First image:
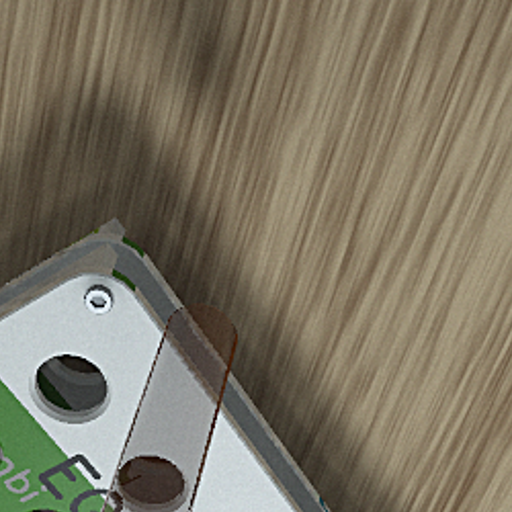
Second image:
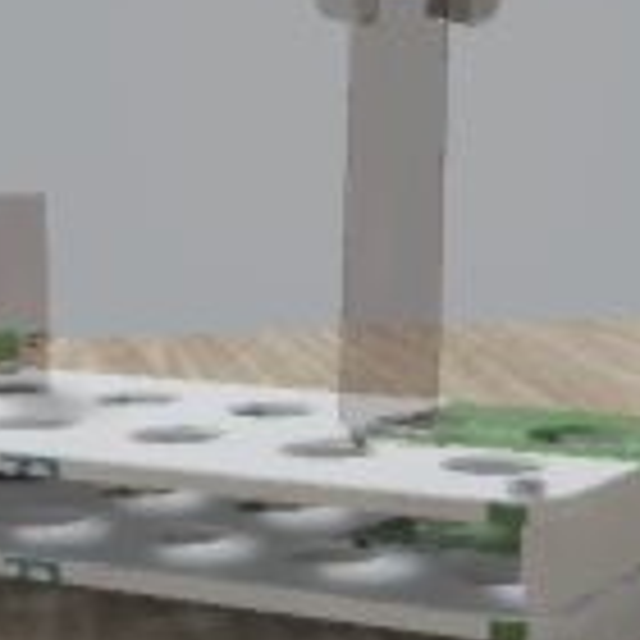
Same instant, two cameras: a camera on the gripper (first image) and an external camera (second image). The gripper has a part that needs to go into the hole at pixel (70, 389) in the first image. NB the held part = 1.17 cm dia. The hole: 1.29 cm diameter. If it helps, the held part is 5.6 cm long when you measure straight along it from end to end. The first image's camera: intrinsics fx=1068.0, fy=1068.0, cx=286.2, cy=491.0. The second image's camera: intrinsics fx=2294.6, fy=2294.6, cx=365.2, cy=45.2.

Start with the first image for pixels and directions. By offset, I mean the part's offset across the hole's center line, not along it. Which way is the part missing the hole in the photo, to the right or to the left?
It's missing it to the right.
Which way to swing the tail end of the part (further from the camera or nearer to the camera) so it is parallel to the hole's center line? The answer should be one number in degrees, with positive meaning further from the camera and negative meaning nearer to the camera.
-11
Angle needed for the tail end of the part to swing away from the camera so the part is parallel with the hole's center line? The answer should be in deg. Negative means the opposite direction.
-11
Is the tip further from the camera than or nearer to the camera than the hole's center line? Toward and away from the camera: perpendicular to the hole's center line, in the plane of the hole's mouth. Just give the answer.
nearer
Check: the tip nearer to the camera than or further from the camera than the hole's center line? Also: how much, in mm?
nearer, 23 mm
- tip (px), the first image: (202, 331)
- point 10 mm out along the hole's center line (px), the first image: (60, 419)
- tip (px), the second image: (388, 429)
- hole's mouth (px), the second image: (495, 464)
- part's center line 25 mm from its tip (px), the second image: (393, 215)
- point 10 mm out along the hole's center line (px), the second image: (495, 386)
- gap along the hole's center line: 9 mm
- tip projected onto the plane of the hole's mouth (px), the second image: (389, 507)
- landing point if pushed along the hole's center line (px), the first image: (206, 305)
